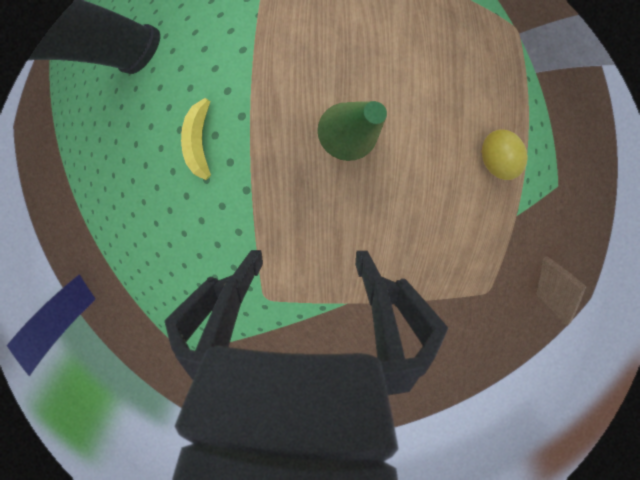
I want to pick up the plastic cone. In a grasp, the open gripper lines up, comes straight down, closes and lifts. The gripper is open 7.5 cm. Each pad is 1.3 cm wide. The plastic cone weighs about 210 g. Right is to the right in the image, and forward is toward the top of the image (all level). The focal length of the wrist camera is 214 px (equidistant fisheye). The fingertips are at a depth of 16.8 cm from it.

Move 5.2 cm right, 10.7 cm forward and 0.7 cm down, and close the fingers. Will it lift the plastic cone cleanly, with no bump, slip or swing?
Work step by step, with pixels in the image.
Open fingertips: [327, 115] and [426, 124]
Their height above the table: 11.0 cm
Way in: clear.
The fingers overlap it by 2.4 cm from their tips.
Width at the pads: 2.6 cm
Once gripped, the pads press on it about 15° from head-on.
Weight: about 210 g
Center of mass: [353, 127], 0.1 cm horizontally from the middle of where it's gripped
The pads can hold that.
Answer: Yes

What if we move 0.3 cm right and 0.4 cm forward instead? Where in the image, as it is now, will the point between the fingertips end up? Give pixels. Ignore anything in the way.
[311, 252]

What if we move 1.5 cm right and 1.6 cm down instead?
[327, 248]

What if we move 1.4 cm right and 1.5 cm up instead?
[326, 267]

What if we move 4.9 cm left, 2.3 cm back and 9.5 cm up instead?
[213, 373]
